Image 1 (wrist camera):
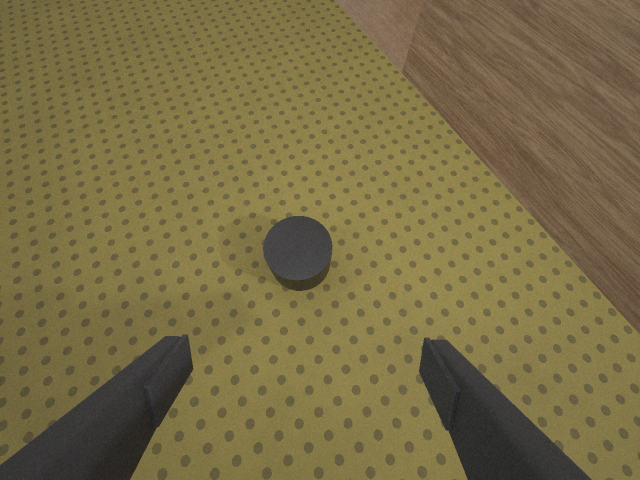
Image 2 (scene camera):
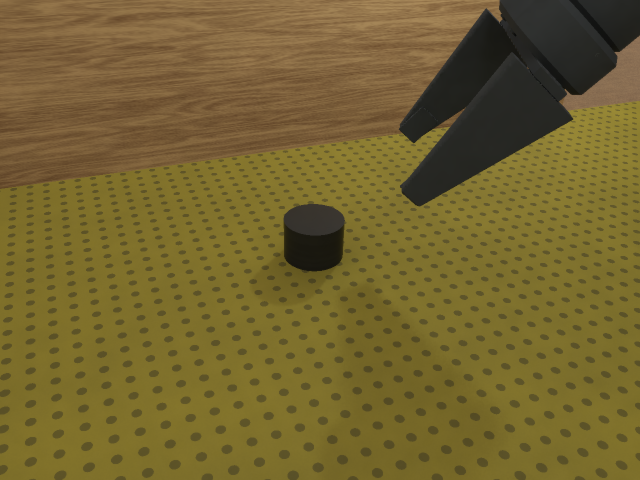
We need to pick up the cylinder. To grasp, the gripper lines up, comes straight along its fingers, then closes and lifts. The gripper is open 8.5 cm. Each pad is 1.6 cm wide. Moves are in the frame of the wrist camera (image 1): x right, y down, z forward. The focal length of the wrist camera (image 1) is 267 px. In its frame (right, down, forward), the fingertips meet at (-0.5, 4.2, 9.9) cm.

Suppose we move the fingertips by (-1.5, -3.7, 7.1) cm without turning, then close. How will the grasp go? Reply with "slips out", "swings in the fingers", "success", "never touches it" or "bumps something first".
success

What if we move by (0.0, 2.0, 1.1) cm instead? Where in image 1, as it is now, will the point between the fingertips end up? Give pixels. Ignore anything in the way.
(307, 390)

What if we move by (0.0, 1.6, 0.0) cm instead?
(306, 396)
